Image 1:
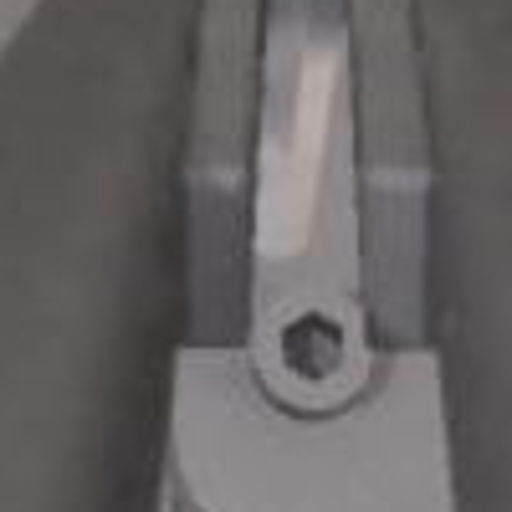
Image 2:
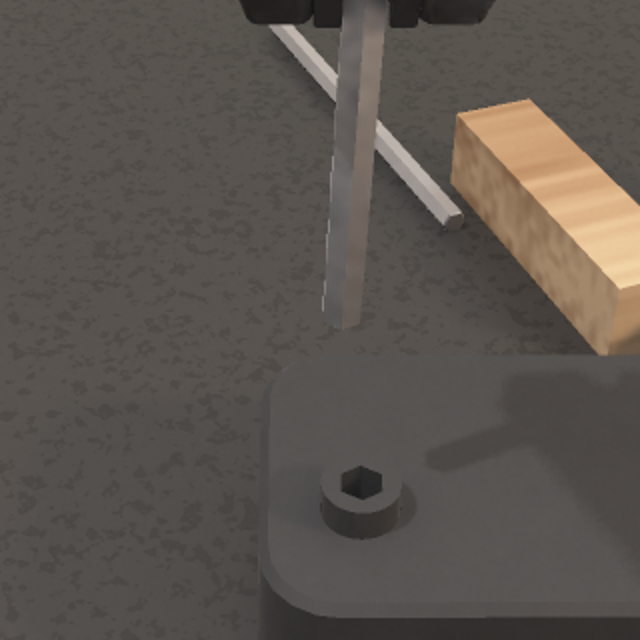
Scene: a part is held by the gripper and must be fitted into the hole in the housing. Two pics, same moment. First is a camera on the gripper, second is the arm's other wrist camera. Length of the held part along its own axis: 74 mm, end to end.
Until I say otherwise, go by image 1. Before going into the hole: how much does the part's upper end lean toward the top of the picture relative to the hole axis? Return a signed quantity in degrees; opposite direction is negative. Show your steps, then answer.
Leading end at (277, 230)
30 mm back along its center line: (300, 42)
If it were straight, that would be at (280, 55)
The difference has a component of 13.2 px toward the top of the picture
At about 18.64 px/mm, that's 13.2 / 18.64 = 0.7 mm
Its upper end leans asin(0.7 / 30) = 1° that way, so its leading end points toward the bottom of the picture
Answer: 1
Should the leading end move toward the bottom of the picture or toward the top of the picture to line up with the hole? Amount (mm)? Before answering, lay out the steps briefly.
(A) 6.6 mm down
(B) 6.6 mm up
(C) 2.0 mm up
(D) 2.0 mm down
Leading end at (277, 230), hole at (313, 346)
Gap along the axis ≈ 20.9 mm
Pushed straight in, it lands at (275, 317)
Its miss has a component of 29.4 px toward the top of the picture
Scale that way ≈ 14.37 px/mm
Offset = 29.4 / 14.37 = 2.0 mm
Answer: D
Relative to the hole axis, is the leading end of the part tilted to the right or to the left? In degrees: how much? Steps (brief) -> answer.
Leading end at (277, 230)
30 mm back along its center line: (300, 42)
If it were straight, that would be at (280, 55)
The difference has a component of 19.5 px to the right
At about 19.64 px/mm, that's 19.5 / 19.64 = 1.0 mm
Its upper end leans asin(1.0 / 30) = 2° that way, so its leading end points to the left
Answer: Left, 2°
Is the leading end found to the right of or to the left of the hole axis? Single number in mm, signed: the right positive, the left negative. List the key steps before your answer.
Leading end at (277, 230), hole at (313, 346)
Gap along the axis ≈ 20.9 mm
Pushed straight in, it lands at (275, 317)
Its miss has a component of 37.4 px to the left
Scale that way ≈ 14.07 px/mm
Offset = 37.4 / 14.07 = 2.7 mm
Answer: -2.7
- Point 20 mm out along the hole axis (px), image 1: (320, 266)
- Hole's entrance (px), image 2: (361, 482)
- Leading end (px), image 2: (341, 318)
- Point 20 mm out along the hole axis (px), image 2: (368, 339)
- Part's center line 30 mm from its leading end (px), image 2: (361, 45)
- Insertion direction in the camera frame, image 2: [-0.02, 0.81, 0.58]
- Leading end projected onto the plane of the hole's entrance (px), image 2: (336, 468)
